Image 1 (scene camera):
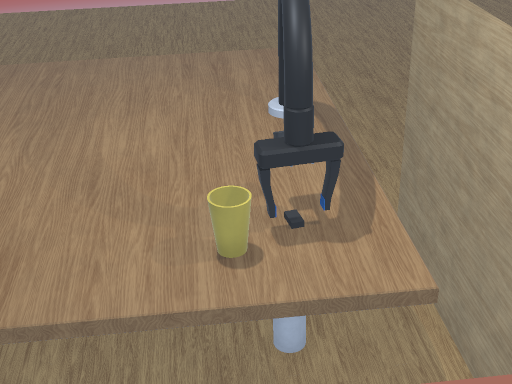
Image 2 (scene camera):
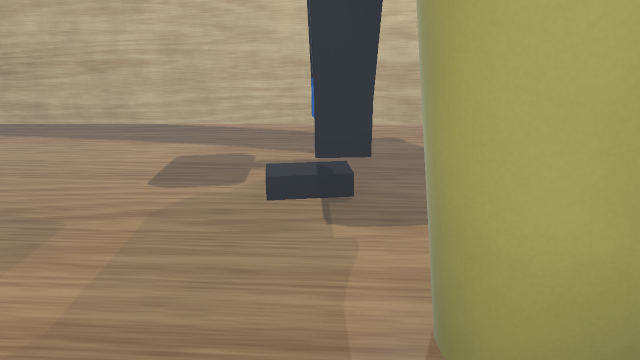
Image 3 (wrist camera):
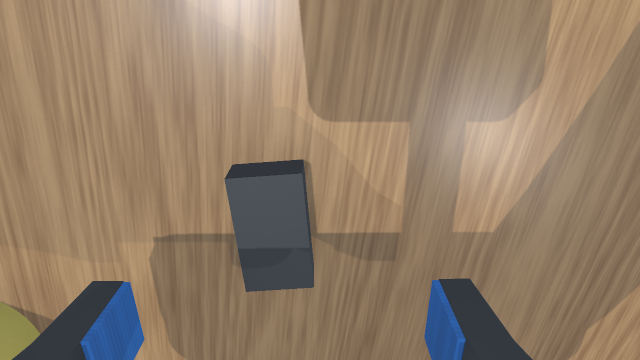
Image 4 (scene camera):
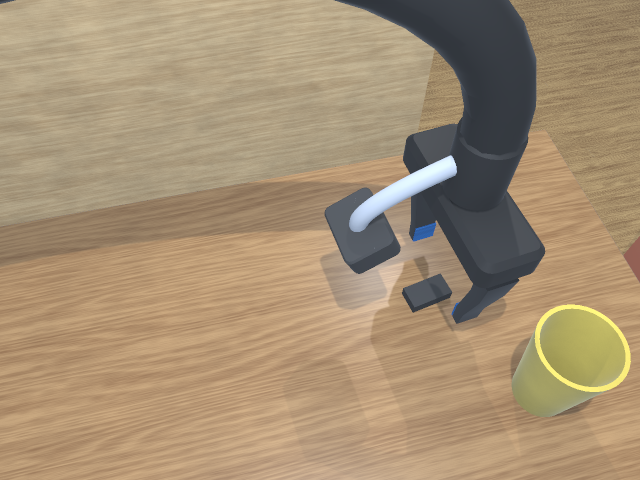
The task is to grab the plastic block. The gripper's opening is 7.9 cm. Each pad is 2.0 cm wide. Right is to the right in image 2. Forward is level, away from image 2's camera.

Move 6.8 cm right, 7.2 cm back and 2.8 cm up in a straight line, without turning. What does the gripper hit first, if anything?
The cup
